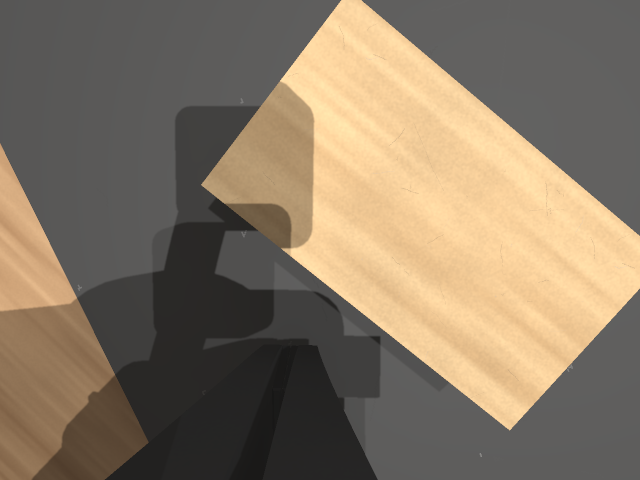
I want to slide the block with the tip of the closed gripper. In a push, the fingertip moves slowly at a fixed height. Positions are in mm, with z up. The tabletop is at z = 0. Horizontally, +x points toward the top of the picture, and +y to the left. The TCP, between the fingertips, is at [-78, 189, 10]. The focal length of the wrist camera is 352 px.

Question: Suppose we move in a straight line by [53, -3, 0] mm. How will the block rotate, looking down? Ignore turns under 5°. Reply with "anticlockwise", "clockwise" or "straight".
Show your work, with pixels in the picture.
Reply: The push goes from [291, 365] to [298, 191].
In the picture, it goes mostly up.
The center of mass is at [416, 219]. Projected to the push's height, it's at [411, 219].
The push's line passes left of the center of mass.
Pushing up, left of the center of mass, turns it clockwise.
Answer: clockwise
